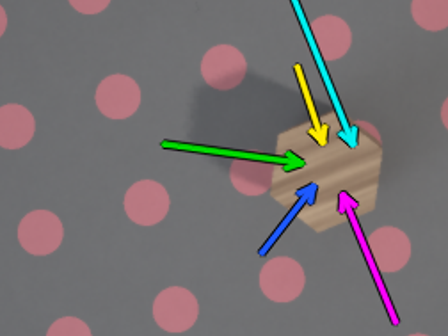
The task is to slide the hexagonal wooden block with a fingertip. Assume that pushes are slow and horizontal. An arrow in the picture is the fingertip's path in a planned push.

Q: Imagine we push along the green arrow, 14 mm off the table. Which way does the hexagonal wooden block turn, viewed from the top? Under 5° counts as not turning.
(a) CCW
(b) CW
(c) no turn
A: c

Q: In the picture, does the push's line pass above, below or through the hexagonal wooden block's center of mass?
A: Through it

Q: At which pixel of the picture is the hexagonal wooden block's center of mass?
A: (328, 165)

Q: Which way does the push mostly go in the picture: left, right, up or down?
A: right
